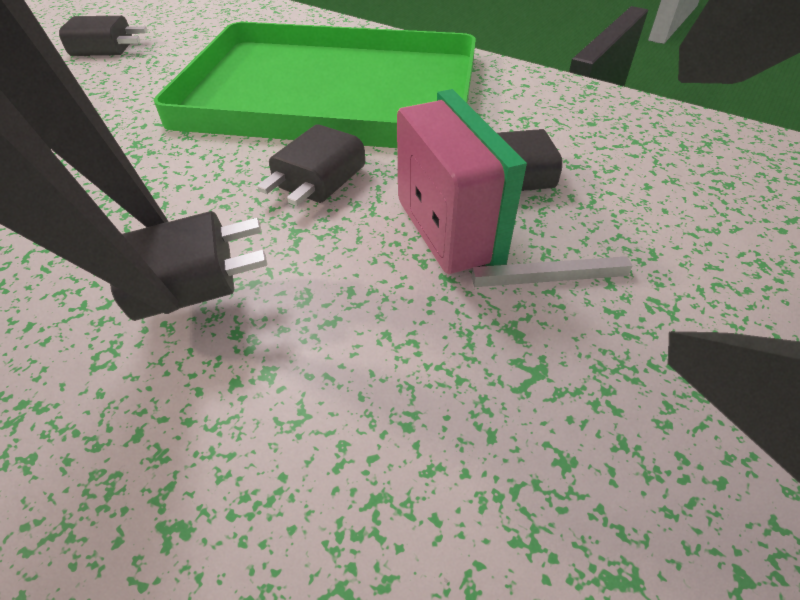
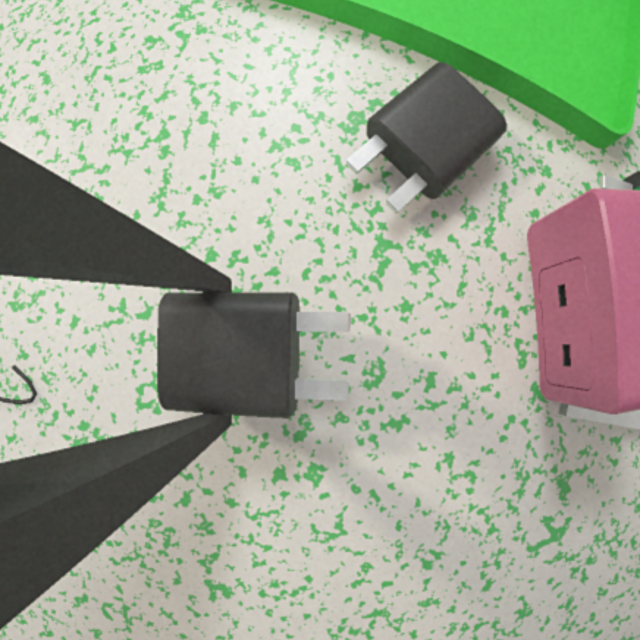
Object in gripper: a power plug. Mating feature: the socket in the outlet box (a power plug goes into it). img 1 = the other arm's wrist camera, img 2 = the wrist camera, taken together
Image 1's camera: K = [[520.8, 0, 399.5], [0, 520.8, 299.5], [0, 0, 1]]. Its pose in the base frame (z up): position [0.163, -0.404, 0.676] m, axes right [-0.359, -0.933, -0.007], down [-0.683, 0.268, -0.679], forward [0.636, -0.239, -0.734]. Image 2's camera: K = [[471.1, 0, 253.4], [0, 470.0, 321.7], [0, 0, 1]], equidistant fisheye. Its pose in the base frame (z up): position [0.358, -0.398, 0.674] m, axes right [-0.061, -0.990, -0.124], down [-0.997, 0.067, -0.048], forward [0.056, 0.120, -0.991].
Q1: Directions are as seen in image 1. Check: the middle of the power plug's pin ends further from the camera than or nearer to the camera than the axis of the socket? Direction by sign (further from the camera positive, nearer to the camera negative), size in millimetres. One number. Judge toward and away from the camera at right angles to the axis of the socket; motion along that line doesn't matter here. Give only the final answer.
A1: -7.9

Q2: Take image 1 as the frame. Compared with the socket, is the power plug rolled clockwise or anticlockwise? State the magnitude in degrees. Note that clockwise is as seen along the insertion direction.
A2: clockwise, 2.7°

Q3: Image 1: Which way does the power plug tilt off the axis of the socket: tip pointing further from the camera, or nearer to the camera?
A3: nearer

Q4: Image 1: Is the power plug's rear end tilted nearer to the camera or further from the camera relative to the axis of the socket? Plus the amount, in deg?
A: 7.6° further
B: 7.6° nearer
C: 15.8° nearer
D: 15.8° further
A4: A

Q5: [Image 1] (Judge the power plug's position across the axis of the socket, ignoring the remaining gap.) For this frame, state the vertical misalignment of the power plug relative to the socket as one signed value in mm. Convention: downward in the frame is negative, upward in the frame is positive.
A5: +2.4 mm

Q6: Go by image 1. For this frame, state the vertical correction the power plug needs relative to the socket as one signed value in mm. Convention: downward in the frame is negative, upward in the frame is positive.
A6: -2.4 mm
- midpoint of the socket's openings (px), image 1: (426, 206)
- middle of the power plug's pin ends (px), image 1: (262, 240)
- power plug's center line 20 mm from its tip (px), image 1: (219, 252)
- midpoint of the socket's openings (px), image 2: (564, 325)
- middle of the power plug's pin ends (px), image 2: (349, 356)
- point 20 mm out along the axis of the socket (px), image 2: (518, 329)
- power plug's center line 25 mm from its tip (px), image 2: (273, 354)
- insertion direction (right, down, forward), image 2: [0.99, -0.07, -0.12]
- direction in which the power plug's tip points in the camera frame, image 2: [0.97, 0.02, -0.22]
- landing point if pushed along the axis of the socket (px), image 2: (574, 337)
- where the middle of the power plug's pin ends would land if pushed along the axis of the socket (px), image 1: (430, 200)

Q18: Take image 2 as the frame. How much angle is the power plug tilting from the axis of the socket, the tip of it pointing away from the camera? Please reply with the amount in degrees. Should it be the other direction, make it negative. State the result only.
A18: -5.7
